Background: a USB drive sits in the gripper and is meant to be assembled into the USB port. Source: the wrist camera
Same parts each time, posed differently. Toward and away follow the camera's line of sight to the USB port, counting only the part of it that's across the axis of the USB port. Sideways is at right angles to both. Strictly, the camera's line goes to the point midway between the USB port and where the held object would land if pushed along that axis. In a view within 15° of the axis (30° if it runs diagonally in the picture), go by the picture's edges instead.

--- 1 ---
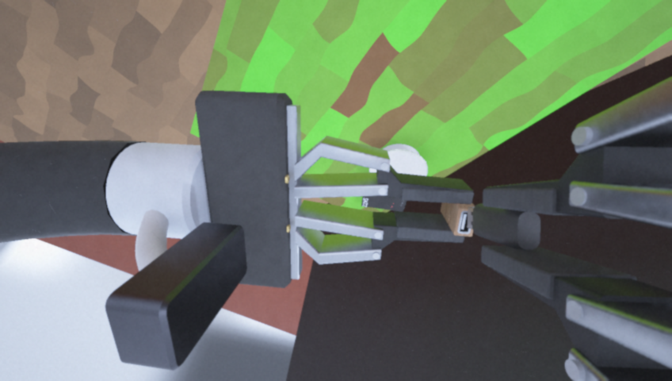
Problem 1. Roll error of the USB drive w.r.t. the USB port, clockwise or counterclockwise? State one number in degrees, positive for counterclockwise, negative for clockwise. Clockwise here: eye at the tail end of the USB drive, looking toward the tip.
+2
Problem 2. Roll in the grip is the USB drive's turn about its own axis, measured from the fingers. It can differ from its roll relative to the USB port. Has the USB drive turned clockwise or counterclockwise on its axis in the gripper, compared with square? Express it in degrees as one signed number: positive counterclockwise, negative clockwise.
0
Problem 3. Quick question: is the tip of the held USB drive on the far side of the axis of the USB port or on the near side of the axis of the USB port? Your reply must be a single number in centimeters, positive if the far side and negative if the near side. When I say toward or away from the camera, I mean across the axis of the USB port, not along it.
-0.23
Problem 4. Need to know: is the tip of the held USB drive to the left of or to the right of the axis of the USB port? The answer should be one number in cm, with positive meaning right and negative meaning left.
+0.42
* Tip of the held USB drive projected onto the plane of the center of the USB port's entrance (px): [470, 215]

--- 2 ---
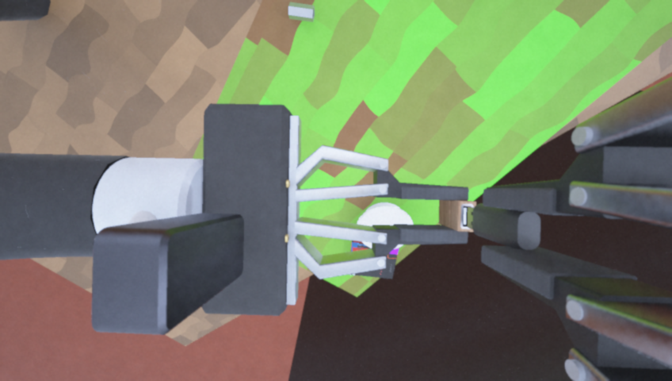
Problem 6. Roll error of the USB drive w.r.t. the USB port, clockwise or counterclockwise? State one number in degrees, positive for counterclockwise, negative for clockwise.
0
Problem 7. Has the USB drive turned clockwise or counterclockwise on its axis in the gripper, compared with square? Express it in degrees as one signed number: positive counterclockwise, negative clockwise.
0
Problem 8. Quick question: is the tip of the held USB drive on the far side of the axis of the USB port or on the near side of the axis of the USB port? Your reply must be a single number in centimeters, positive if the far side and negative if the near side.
0.00
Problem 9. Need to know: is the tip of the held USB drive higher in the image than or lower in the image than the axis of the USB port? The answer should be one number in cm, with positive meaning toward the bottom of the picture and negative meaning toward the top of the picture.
0.00
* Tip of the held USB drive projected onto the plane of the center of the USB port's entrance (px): [467, 216]

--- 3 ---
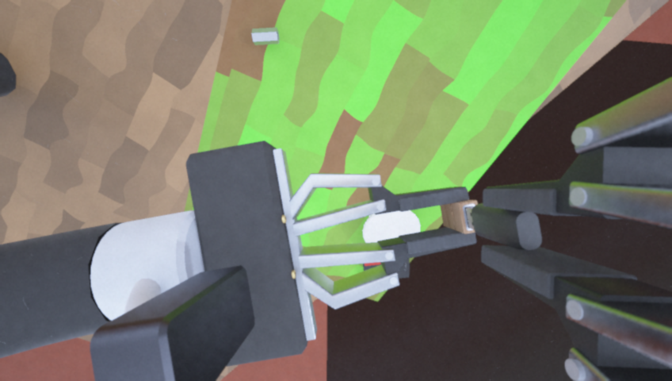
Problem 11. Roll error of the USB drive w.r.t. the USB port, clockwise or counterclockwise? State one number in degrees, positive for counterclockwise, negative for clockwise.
0
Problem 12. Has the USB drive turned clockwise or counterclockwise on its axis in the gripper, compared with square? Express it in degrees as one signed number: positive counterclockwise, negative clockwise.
+11
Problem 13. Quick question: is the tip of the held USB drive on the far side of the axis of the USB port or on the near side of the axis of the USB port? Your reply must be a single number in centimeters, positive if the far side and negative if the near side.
-0.02
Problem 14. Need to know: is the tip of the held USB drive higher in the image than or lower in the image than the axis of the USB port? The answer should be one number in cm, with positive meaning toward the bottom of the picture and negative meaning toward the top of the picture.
+0.01
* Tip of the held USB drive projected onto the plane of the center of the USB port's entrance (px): [470, 217]

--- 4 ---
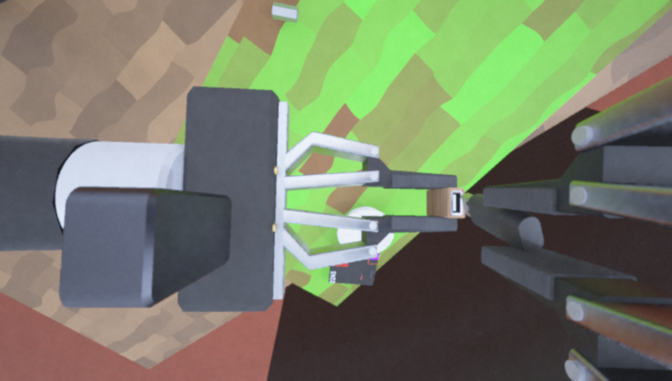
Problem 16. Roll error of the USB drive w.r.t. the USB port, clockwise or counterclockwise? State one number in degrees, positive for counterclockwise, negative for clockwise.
+22
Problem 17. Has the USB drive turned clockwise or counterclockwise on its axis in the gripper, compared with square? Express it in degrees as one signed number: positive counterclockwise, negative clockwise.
+22
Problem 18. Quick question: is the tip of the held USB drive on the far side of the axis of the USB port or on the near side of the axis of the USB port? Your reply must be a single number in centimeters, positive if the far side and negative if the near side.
+0.16
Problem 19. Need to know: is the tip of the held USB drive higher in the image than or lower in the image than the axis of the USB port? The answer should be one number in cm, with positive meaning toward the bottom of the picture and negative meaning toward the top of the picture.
+0.05
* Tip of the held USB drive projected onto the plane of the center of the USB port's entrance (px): [459, 203]

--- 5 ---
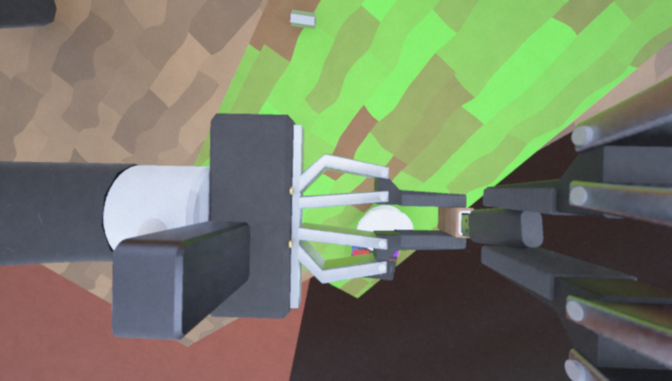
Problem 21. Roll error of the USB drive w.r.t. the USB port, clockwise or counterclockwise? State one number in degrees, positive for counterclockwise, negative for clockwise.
+1
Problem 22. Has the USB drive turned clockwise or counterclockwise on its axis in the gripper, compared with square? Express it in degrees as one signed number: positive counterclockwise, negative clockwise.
+1
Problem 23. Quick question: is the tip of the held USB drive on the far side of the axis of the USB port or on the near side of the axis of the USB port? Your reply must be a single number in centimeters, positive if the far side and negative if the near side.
-0.47
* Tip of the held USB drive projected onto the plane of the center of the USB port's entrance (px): [456, 222]

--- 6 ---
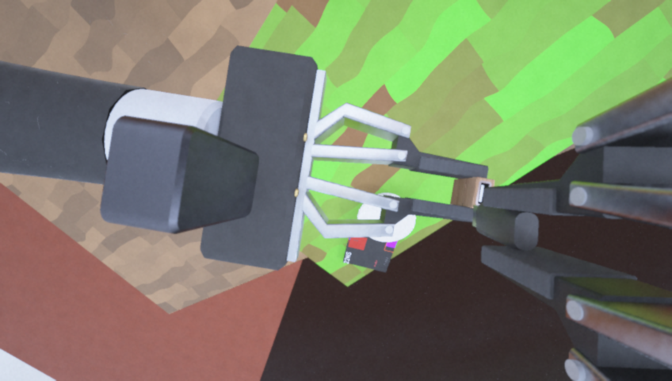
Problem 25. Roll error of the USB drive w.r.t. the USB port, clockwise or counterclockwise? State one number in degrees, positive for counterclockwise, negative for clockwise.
+8
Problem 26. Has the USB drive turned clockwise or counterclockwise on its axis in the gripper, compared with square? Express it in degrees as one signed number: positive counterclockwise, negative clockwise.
0
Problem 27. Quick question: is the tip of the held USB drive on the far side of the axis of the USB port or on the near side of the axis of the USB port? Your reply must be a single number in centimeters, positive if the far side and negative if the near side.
-0.33
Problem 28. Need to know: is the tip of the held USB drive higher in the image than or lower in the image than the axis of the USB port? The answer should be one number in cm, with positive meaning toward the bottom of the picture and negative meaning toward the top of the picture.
+1.27
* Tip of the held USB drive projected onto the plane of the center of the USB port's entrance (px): [475, 214]
